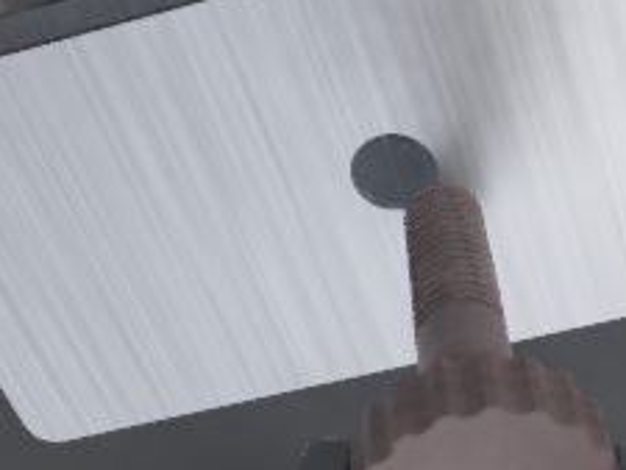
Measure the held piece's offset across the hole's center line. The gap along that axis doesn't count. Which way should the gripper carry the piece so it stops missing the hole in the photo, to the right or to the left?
It should carry it to the left.

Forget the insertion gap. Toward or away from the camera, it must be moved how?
Toward the camera

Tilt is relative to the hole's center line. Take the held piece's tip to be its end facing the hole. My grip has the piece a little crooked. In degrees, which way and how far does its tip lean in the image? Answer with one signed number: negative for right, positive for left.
7.1°
